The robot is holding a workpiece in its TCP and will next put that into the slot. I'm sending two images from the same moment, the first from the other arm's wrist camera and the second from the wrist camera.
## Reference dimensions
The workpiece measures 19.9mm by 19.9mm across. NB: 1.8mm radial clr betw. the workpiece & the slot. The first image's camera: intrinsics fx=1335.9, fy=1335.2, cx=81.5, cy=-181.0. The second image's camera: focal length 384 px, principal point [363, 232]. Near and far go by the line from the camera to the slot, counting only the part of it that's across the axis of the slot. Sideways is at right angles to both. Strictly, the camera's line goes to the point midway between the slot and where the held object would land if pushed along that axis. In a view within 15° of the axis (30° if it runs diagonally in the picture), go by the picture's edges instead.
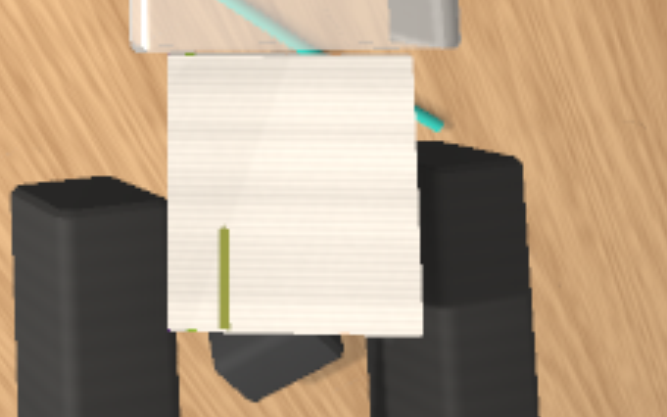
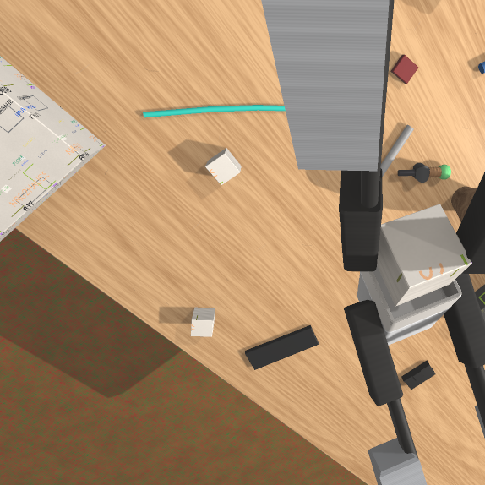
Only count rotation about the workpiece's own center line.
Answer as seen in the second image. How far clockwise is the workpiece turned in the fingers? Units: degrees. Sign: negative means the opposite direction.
-24
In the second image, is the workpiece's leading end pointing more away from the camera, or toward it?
away
